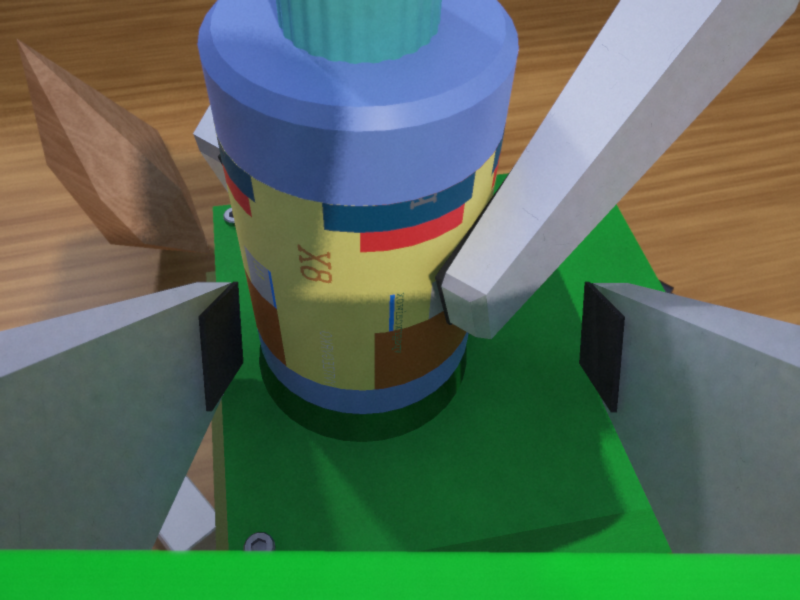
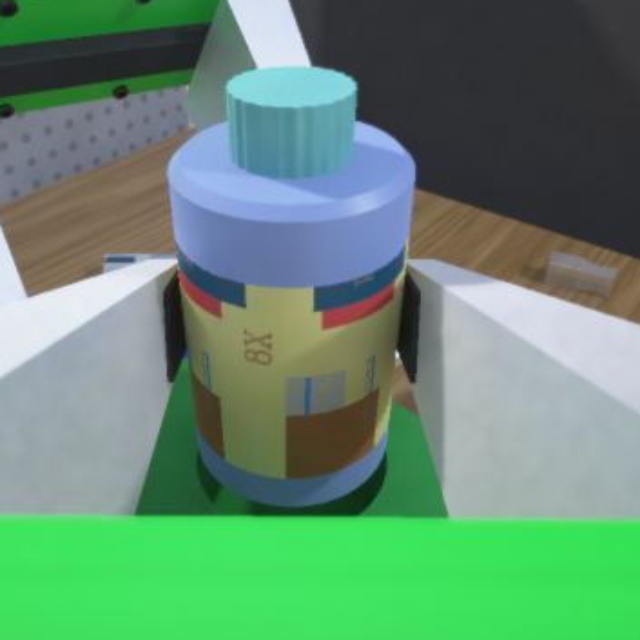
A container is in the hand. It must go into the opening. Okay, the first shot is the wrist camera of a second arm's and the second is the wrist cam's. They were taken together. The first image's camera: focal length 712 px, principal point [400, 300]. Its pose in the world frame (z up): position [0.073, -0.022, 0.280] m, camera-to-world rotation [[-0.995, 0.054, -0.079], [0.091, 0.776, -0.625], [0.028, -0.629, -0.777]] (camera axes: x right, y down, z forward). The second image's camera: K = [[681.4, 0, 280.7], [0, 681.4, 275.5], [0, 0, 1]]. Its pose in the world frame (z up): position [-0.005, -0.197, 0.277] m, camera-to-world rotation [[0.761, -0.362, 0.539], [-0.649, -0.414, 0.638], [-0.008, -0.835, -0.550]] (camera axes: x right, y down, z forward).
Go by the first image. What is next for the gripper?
It's lined up and straight, so guide it straight in.
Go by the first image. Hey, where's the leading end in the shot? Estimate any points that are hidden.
[364, 328]
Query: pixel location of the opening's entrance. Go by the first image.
[363, 348]
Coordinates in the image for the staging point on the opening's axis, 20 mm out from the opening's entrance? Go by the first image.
[362, 290]
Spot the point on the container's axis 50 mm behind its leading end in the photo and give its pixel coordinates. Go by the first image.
[361, 137]
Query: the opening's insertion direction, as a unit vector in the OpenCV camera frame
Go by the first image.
[-0.03, 0.63, 0.78]
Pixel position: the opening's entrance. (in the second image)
[291, 453]
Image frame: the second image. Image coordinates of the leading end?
[291, 434]
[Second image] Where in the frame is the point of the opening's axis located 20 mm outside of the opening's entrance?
[291, 391]
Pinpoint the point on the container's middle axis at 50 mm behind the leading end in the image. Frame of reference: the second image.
[291, 250]
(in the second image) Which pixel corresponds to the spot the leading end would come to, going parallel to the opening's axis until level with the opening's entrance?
[291, 455]
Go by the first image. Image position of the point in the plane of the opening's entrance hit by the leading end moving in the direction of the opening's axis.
[364, 347]
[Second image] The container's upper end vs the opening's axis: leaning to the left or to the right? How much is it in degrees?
0 degrees
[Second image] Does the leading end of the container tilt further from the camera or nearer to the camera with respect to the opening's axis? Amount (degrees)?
0 degrees
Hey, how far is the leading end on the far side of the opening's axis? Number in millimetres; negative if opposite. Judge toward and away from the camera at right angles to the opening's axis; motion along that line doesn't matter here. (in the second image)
0
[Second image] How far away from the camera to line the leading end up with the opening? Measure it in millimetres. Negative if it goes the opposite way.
0
